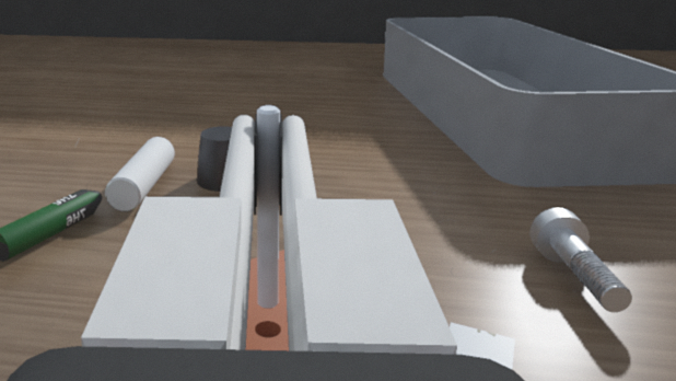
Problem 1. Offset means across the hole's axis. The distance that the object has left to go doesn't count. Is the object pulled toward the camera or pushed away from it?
pulled
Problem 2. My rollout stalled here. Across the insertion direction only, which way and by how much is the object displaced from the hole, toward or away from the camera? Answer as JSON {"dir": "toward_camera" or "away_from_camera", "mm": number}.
{"dir": "toward_camera", "mm": 3.8}
